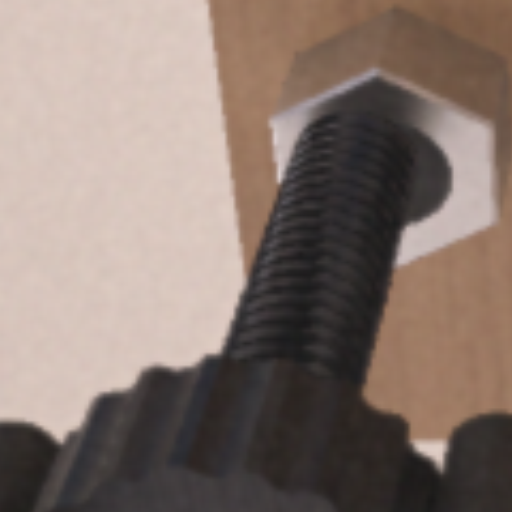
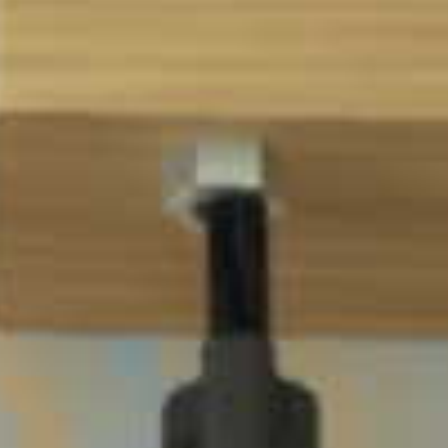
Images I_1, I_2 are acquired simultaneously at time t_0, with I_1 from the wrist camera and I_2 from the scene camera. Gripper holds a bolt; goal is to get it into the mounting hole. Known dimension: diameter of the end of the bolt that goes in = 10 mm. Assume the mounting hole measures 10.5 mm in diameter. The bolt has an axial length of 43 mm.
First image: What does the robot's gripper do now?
Shift the bolt 2.5 mm right and 1.0 mm away from the camera. Then push it straight in.
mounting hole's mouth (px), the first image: (385, 174)
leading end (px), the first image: (357, 158)
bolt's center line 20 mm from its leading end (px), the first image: (301, 340)
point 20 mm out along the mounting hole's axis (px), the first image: (332, 357)
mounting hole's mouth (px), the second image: (225, 211)
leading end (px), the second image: (236, 206)
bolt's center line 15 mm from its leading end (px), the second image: (238, 292)
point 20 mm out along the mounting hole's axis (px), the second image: (227, 326)
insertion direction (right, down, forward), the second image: [0.00, -0.91, 0.42]
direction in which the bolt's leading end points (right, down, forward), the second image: [0.00, -0.91, 0.42]
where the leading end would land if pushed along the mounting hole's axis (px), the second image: (236, 205)
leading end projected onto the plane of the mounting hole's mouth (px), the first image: (357, 156)
